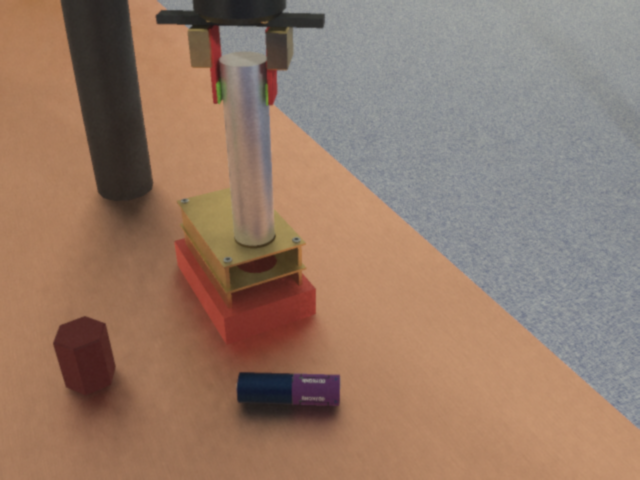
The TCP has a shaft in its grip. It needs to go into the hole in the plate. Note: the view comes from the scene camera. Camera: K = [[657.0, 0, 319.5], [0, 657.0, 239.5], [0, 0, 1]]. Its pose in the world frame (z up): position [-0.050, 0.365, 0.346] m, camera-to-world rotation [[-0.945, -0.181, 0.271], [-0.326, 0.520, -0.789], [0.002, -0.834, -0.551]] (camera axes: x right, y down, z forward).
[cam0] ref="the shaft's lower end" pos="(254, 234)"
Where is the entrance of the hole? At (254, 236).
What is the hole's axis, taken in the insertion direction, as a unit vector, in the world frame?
[0.00, 0.00, -1.00]
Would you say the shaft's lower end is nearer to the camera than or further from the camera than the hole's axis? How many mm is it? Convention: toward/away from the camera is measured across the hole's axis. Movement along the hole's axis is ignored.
0.1 mm further
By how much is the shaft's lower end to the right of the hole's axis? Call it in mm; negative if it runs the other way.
-0.2
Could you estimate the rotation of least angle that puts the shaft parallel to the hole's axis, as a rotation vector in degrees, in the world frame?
[0, 0, 0]
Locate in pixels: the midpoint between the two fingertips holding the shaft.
(245, 99)
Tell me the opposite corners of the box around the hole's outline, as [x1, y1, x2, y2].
[234, 225, 275, 248]
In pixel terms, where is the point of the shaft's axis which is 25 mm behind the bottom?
(252, 206)
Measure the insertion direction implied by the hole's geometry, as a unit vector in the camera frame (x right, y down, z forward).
[0.00, 0.83, 0.55]
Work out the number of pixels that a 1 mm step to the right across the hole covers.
1.3
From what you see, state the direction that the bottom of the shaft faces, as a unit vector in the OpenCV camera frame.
[0.00, 0.84, 0.55]
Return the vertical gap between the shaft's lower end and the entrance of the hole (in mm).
2.3
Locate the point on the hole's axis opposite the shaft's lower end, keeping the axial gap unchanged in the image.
(254, 234)
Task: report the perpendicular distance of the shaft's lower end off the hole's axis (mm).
0.3
